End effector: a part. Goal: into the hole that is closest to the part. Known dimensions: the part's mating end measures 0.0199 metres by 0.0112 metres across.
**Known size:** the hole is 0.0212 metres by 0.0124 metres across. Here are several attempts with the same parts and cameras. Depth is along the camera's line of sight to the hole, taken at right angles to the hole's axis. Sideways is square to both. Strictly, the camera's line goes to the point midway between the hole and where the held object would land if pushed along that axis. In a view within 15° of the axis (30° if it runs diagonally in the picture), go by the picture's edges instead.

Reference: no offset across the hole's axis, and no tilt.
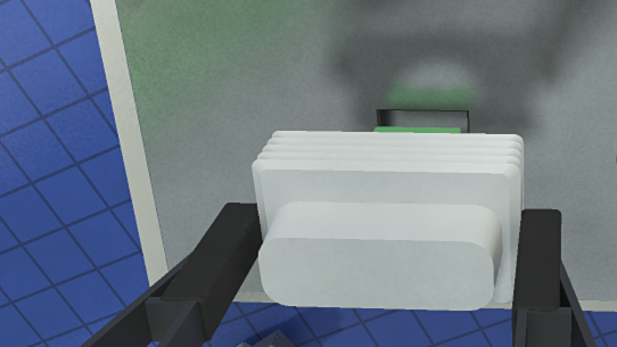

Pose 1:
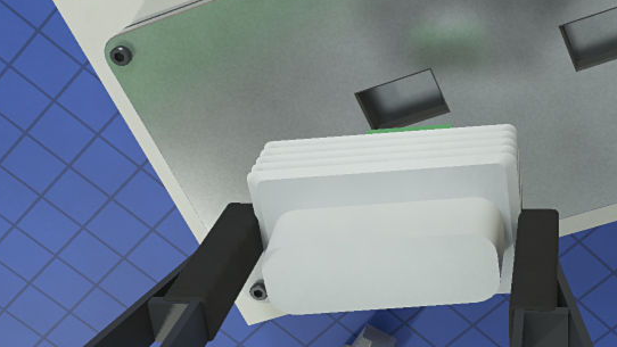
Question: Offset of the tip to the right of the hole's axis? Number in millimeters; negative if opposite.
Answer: 6.6

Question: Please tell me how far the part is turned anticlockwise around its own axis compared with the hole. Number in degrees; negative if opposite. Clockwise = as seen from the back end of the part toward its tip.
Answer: -16.0

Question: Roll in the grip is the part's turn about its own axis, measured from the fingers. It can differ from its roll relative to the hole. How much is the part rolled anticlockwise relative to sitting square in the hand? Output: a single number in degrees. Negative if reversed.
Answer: 4.1
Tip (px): (413, 146)
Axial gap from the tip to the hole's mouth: 26.3 mm

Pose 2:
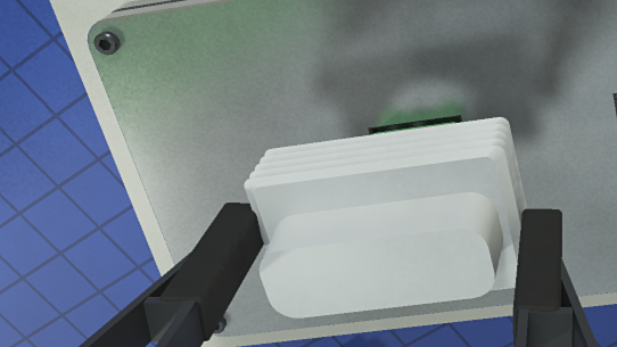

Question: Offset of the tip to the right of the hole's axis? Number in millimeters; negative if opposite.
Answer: -0.1

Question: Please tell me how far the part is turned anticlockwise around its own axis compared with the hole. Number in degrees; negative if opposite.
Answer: 0.0

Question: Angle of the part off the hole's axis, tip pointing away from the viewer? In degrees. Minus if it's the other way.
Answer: -0.1

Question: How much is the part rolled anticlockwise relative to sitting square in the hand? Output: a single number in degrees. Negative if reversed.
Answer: 9.8
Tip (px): (420, 147)
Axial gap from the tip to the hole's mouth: 0.4 mm

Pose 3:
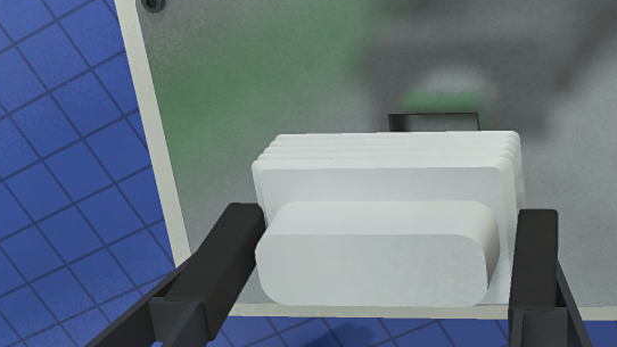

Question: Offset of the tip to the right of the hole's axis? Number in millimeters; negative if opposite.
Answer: -0.2

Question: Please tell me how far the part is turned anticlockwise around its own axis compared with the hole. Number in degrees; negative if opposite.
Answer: 0.0

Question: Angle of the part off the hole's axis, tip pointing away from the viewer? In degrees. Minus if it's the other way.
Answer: 0.0

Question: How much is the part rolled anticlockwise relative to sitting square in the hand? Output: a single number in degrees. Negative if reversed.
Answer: 3.7
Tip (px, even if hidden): (427, 153)
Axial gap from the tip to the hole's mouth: 7.4 mm

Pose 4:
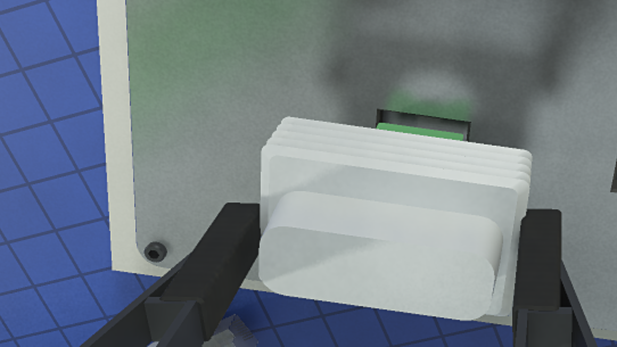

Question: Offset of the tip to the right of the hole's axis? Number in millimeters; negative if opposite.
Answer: 0.2

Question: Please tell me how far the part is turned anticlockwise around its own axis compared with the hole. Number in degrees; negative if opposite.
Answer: 0.0

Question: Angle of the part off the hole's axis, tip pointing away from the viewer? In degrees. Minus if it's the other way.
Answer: 0.2

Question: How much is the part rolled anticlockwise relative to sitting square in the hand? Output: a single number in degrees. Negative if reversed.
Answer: -8.0
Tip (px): (419, 148)
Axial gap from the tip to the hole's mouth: 3.0 mm
